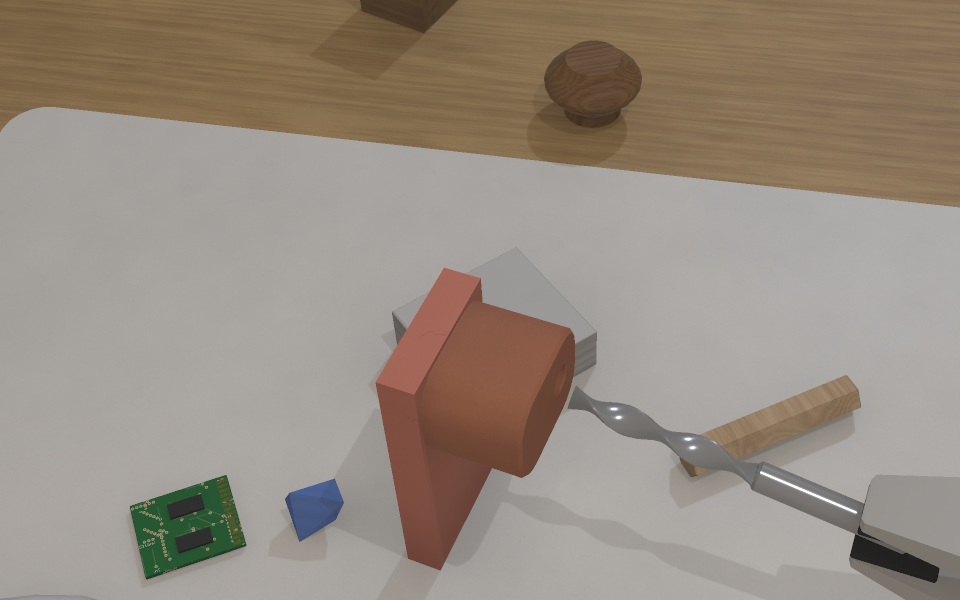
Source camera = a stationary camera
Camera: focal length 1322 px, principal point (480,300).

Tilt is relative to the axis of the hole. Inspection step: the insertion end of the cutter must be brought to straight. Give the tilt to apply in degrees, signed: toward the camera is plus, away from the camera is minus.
-8°

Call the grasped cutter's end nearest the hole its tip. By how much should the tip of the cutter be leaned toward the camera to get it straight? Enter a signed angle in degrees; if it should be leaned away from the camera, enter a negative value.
-8°

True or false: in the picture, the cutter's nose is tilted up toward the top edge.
True

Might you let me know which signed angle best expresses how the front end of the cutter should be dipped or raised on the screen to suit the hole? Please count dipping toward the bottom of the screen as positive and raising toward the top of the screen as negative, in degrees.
+6°

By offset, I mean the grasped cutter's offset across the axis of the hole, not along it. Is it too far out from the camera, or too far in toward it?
Too far out from the camera, 4.2 mm.

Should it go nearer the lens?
Yes
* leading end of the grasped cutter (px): (571,397)
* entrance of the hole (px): (560,379)
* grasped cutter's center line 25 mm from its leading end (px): (651,430)
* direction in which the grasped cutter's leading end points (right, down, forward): [-0.91, -0.38, 0.16]
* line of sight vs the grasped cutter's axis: 86 degrees
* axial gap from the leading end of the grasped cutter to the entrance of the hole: 3.7 mm
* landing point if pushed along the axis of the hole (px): (559,393)
